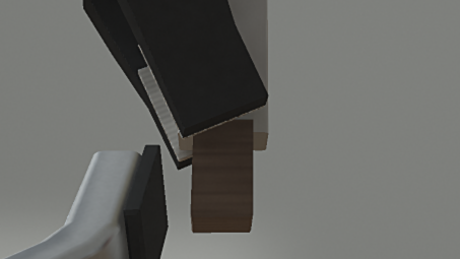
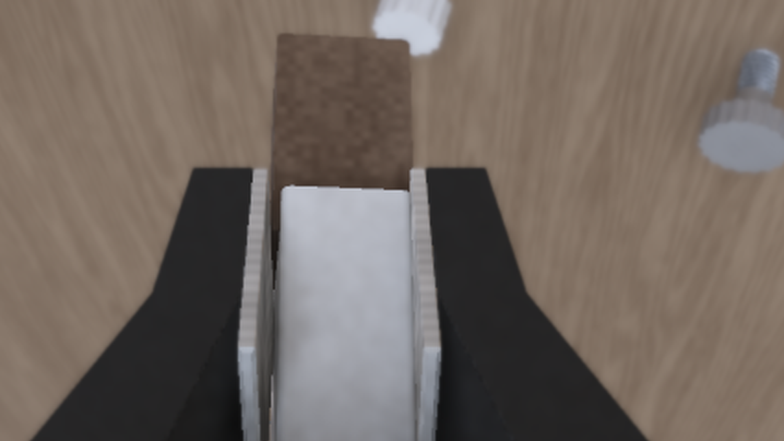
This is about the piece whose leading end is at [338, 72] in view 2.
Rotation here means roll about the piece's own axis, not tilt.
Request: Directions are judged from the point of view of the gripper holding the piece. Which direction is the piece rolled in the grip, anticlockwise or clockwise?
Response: clockwise

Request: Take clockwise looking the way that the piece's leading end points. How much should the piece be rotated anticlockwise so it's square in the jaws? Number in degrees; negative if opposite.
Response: 5
